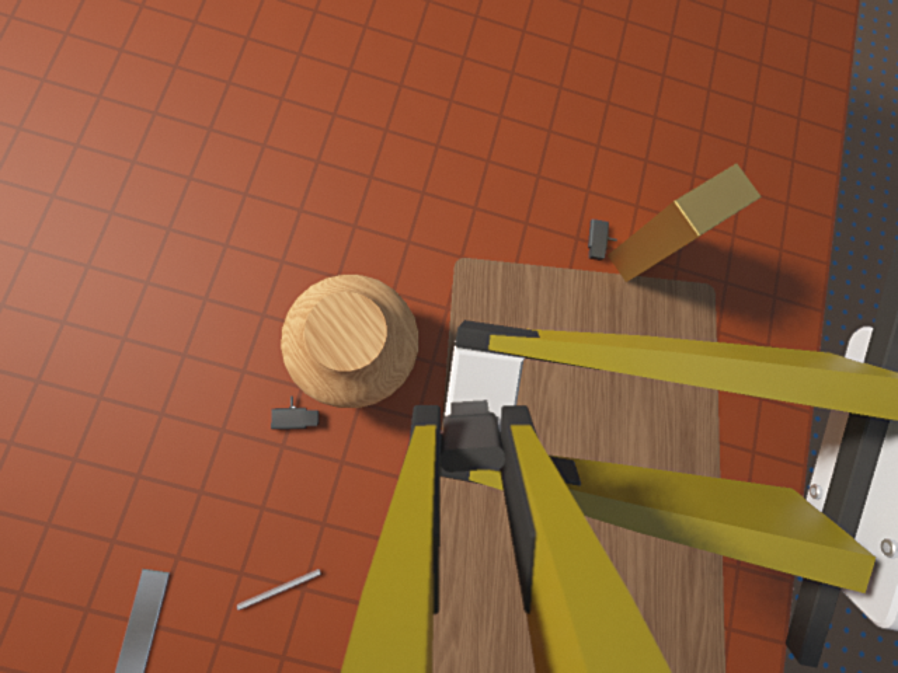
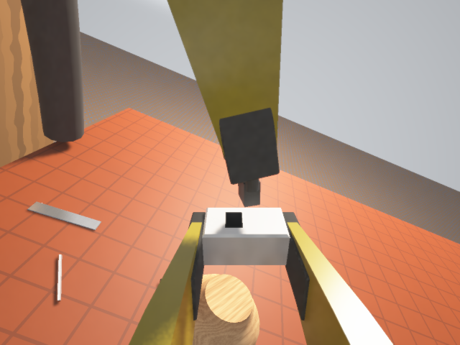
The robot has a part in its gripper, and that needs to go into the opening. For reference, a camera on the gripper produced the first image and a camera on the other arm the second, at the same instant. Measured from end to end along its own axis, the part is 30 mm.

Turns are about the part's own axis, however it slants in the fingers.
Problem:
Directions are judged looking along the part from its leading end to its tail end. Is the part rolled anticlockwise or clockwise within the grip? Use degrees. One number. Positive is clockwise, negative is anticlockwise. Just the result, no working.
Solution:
4
